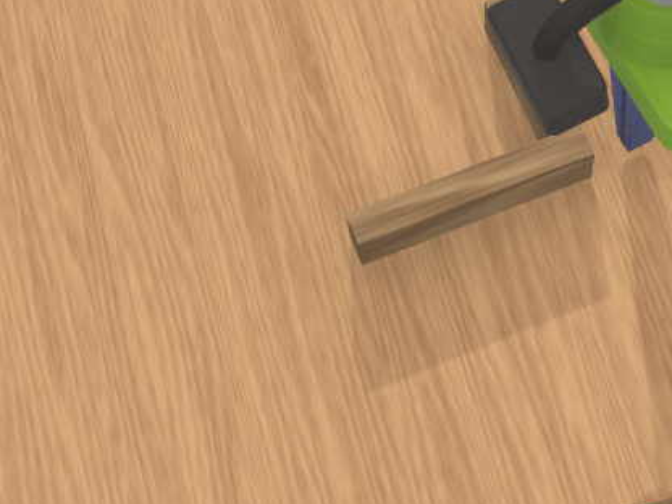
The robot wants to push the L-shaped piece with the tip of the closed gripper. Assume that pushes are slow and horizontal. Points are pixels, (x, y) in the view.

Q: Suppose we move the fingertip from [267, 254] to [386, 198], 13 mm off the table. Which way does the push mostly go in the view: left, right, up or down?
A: right

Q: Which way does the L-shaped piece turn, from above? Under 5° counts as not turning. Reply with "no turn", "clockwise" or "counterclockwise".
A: no turn
